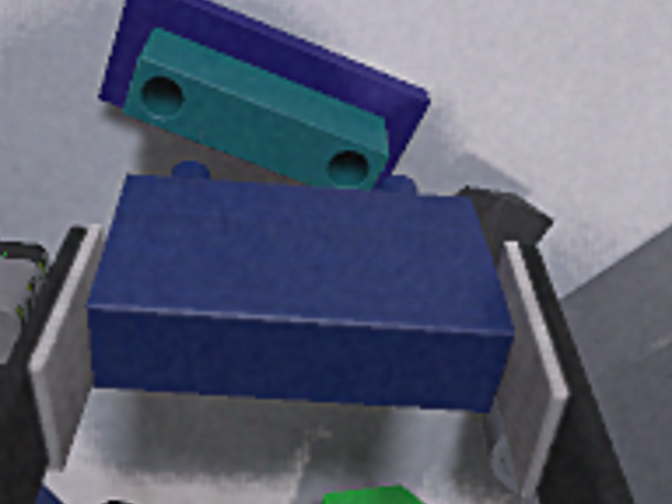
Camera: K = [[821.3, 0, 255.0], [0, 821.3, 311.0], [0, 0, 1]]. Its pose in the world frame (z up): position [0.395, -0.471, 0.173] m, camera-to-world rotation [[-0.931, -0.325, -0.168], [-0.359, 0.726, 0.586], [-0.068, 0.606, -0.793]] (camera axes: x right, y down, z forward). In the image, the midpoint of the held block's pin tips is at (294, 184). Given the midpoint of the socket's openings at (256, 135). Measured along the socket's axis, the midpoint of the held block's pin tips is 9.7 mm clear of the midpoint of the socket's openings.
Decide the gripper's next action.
Swing the held block's rear end 2.4° left, pivoting on its leading end. Twist it 17.5° clockwise, as seen from its rear end. Move the held block 8.2 mm left and 4.7 mm toward the camera. Then guide it straight in.
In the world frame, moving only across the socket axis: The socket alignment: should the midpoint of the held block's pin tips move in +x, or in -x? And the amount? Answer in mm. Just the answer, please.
+x, 9.2 mm
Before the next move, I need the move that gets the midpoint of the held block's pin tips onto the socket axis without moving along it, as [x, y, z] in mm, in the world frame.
[9.2, -2.2, 0.0]
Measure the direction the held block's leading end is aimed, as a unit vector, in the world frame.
[0.04, 0.00, -1.00]
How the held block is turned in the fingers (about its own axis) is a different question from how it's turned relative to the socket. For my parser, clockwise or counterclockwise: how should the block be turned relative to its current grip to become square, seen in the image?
counterclockwise
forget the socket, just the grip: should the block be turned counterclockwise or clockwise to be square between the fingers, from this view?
counterclockwise
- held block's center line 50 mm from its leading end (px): (297, 357)
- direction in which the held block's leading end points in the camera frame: [0.03, -0.62, 0.79]
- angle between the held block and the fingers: 2.5°
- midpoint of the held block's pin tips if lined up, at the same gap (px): (253, 157)
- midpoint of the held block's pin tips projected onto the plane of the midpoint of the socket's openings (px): (295, 160)
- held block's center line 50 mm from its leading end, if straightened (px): (283, 353)
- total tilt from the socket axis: 2.5°
